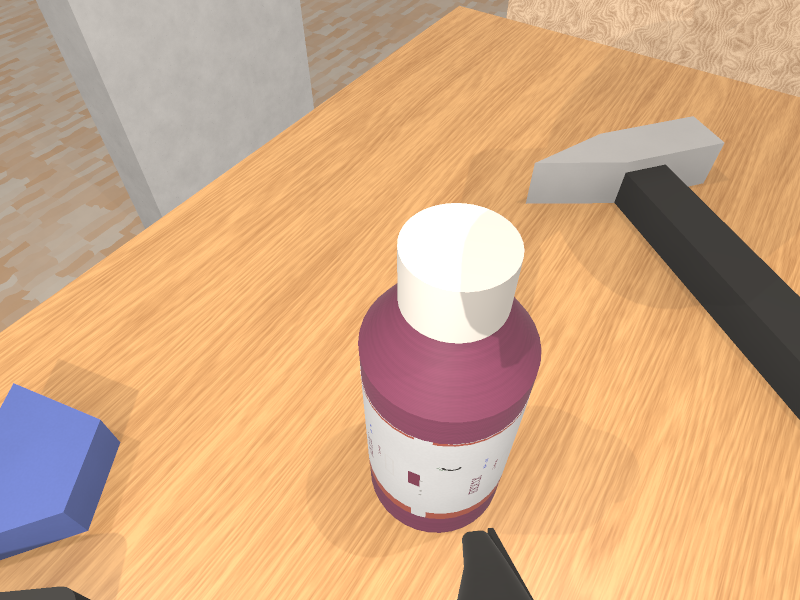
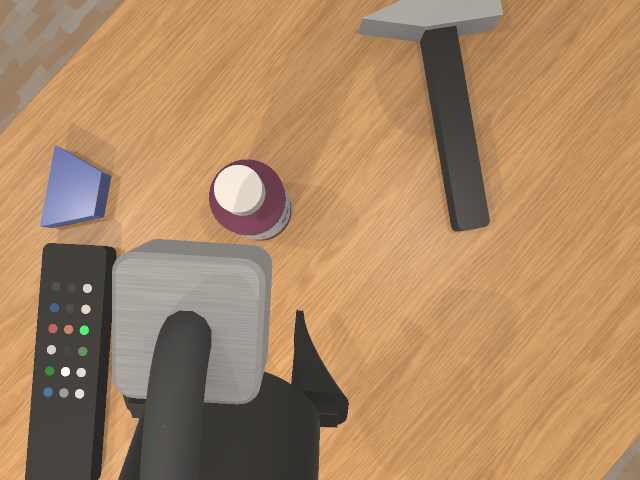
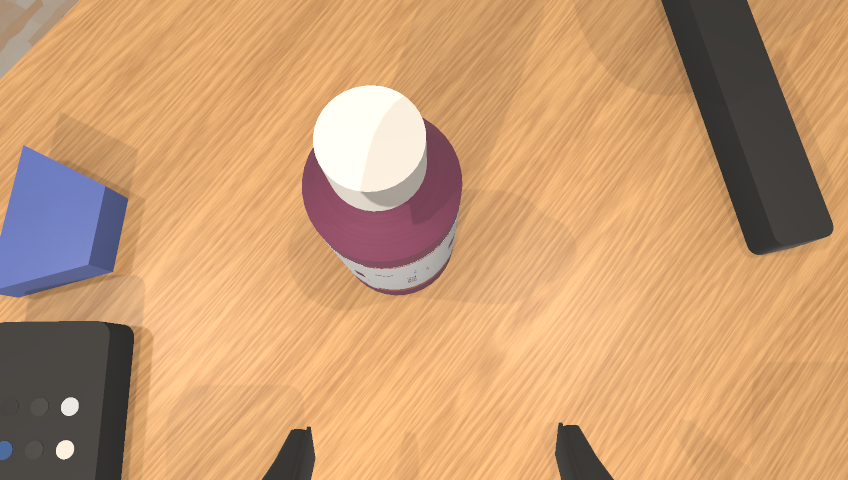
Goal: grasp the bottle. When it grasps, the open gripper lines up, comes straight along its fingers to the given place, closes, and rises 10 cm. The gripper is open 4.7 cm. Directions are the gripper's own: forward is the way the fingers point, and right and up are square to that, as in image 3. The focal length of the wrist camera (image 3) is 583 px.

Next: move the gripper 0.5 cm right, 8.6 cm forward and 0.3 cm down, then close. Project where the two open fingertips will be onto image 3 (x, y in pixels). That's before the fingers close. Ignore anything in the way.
[372, 244] and [517, 241]

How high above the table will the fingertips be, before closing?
6.9 cm

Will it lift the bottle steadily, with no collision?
No
